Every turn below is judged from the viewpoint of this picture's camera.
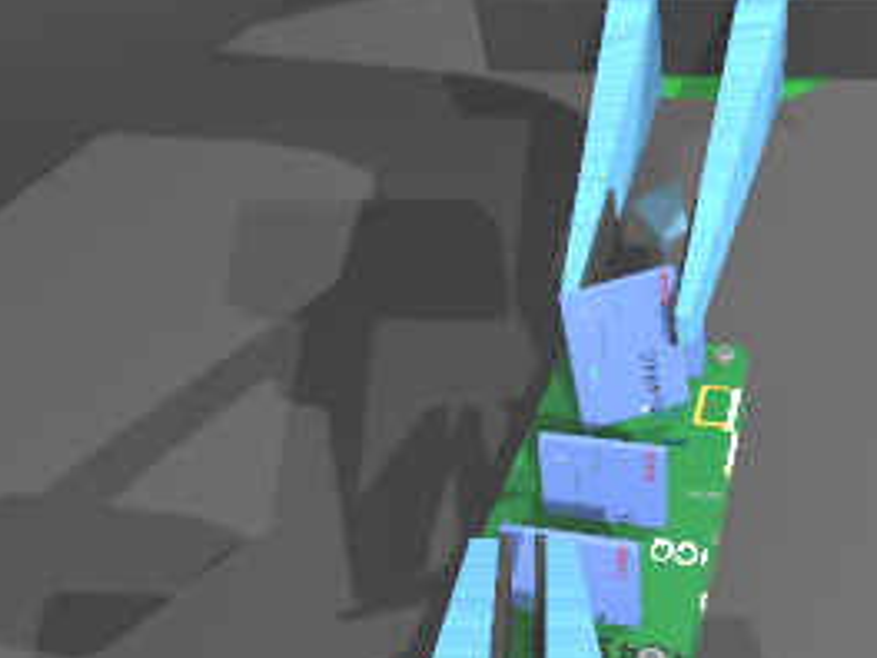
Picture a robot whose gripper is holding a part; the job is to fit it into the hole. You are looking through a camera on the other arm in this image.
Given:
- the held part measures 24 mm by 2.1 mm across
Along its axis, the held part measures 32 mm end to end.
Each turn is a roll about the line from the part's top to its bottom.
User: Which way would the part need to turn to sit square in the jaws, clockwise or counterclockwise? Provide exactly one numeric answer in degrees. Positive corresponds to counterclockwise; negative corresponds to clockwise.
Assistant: -30

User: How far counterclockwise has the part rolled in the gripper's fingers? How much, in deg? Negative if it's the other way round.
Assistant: 30
